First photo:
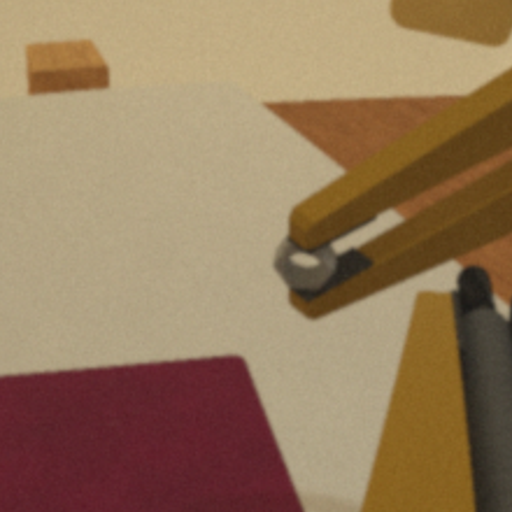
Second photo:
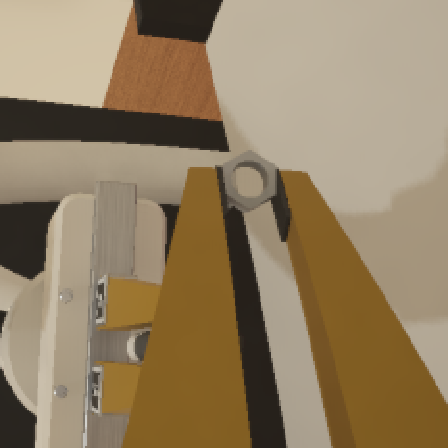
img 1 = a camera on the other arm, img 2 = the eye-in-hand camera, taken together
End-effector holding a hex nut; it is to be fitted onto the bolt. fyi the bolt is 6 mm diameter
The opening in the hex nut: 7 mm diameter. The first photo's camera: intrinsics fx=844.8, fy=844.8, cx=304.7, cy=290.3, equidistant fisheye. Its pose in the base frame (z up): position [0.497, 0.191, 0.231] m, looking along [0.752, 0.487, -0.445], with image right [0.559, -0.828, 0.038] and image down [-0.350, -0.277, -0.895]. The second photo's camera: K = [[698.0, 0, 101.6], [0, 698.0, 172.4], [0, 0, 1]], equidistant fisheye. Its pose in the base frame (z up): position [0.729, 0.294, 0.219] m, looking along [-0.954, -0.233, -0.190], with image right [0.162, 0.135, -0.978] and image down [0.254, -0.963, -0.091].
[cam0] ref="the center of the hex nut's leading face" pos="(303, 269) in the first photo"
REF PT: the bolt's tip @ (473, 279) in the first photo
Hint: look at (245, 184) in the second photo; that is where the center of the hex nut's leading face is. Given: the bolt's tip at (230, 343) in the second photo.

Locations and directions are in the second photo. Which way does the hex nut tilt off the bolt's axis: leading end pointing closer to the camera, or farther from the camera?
farther
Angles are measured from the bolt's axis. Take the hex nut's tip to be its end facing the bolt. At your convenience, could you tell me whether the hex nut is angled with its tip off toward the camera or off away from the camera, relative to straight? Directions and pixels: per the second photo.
Away
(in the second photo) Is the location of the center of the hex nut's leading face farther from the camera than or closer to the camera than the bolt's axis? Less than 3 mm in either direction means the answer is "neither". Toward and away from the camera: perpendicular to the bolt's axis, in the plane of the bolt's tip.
farther
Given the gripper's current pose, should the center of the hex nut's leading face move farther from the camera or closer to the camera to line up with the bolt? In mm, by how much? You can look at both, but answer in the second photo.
closer, 12.6 mm
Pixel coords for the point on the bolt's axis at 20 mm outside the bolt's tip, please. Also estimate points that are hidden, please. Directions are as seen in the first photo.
(464, 231)
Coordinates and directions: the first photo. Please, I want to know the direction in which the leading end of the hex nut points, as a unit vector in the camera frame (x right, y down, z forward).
[-0.12, 0.65, -0.75]
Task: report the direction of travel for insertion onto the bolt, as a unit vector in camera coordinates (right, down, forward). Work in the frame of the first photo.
[-0.09, 0.48, -0.87]
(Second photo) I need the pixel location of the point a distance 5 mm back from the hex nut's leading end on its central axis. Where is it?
(249, 178)
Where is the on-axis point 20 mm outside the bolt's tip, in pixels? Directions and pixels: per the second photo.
(273, 340)
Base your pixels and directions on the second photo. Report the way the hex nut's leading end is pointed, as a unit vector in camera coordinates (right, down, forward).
[0.05, 0.23, 0.97]
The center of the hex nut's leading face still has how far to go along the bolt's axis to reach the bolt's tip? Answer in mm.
2.8 mm
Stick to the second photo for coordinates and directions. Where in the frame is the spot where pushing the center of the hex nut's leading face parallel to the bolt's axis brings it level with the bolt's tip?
(240, 188)
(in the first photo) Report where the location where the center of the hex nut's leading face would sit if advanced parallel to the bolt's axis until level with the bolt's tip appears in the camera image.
(301, 276)
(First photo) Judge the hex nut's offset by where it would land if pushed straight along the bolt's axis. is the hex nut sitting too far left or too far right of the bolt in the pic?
too far left
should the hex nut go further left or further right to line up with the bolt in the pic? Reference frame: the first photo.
further right
